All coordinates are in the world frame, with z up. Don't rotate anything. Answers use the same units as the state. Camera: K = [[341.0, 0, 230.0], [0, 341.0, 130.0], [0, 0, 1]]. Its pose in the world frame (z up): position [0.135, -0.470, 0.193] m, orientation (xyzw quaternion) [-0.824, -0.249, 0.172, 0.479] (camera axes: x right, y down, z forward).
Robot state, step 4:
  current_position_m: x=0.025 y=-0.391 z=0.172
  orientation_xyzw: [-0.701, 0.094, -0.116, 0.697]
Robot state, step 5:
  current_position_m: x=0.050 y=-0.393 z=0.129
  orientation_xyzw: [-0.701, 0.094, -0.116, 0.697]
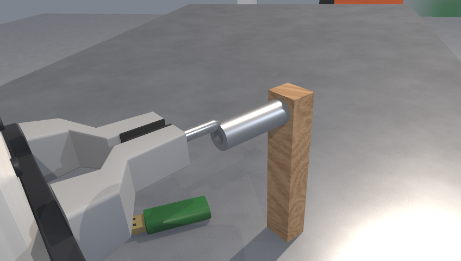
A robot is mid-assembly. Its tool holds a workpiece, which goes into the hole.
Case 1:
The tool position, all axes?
x=0.050 y=-0.393 z=0.129
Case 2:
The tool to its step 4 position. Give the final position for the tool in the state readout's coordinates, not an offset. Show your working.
Now at x=0.050 y=-0.393 z=0.129
Move by x=-0.025 y=0.002 z=0.043
x: 0.050 - 0.025 = 0.025
y: -0.393 + 0.002 = -0.391
z: 0.129 + 0.043 = 0.172
So: x=0.025 y=-0.391 z=0.172
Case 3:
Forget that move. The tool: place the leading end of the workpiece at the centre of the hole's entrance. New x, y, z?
x=0.049 y=-0.392 z=0.121
